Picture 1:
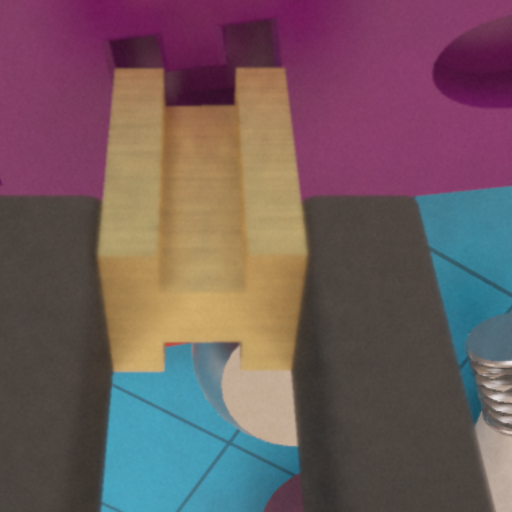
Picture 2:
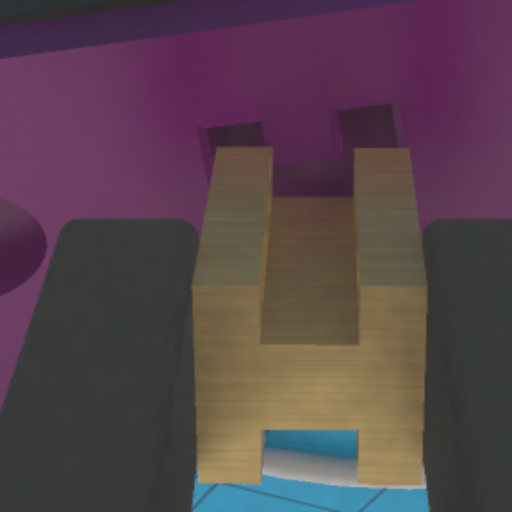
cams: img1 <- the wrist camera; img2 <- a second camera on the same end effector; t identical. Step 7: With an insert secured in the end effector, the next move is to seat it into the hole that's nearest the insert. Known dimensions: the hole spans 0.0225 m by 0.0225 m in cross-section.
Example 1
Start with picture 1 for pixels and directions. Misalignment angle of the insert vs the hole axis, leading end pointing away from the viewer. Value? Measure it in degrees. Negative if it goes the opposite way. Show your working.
Leading end at [200, 132]
30 mm back along its center line: [202, 303]
If it were straight, that would be at [199, 297]
The difference has a component of 6.1 px away from the viewer
At about 5.54 px/mm, that's 6.1 / 5.54 = 1.1 mm
Its back end leans asin(1.1 / 30) = 2° that way, so its leading end points toward the viewer
Final answer: -2
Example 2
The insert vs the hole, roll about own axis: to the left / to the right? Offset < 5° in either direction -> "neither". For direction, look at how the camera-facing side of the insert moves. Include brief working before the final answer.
Across its leading end, its midline runs from [121, 133] to [278, 132]
Matched to the hole, that would run from [122, 141] to [278, 123]
So it's rolled about 8° to the right
Final answer: Right
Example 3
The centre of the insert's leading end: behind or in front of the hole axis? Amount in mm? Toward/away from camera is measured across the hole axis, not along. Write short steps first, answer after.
Picture 1: leading end at [200, 132], hole at [200, 100]
Picture 2: leading end at [312, 233], hole at [312, 202]
Let g be the gap along the axis, d the offset away from picture 1's camera, and s the offset to the right in picture 1
s ≈ -0.1 mm
In picture 1 it looks 4.4 mm out along the axis: 0.6 g + 0.8 d = 4.4
In picture 2 it looks 3.7 mm out along the axis: 0.47 g - 0.88 d - 0.01 s = 3.7
Solving: g = 7.6 mm, d = -0.2 mm
Final answer: 0.2 mm in front
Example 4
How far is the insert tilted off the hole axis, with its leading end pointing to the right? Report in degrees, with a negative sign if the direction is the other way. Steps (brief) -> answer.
Leading end at [200, 132]
30 mm back along its center line: [202, 303]
If it were straight, that would be at [199, 297]
The difference has a component of 2.9 px to the right
At about 8.62 px/mm, that's 2.9 / 8.62 = 0.3 mm
Its back end leans asin(0.3 / 30) = 1° that way, so its leading end points to the left
Final answer: -1
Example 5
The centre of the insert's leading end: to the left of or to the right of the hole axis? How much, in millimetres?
0.1 mm left
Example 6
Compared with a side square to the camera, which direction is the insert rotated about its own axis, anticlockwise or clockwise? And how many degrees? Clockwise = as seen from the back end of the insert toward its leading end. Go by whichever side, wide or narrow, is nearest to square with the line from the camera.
1° clockwise
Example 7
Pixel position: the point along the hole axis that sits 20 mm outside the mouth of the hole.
[200, 194]
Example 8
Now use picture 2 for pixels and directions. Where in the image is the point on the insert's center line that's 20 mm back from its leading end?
[311, 322]
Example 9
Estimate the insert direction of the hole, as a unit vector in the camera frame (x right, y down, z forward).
[0.00, -0.36, 0.93]
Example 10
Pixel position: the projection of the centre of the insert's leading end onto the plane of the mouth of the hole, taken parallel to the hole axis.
[312, 203]
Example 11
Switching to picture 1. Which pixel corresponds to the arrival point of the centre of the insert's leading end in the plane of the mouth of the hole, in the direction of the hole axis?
[200, 99]
